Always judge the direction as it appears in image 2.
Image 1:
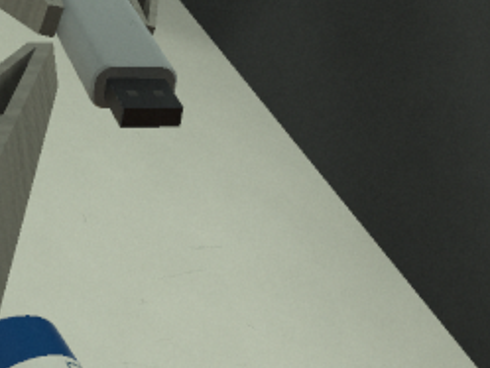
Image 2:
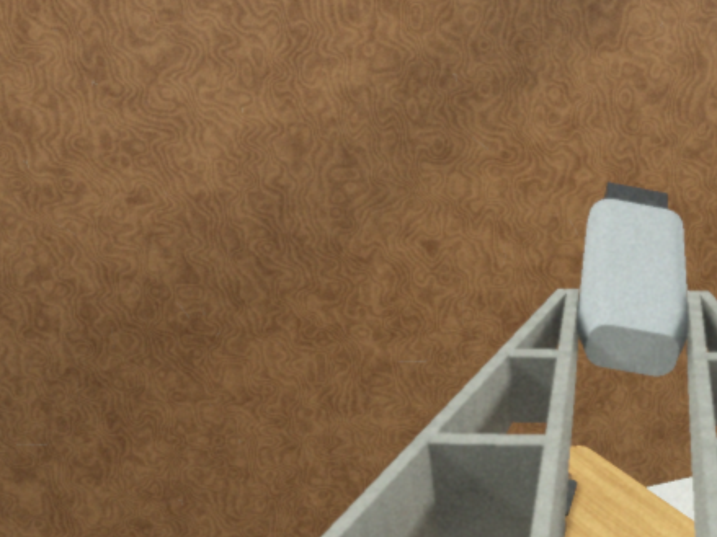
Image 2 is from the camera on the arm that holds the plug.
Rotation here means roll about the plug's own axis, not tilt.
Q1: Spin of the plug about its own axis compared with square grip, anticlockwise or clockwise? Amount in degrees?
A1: clockwise, 11°

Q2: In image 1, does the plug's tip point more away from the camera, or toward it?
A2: toward

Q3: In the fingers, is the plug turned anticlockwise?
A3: no

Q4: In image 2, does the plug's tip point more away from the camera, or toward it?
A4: away
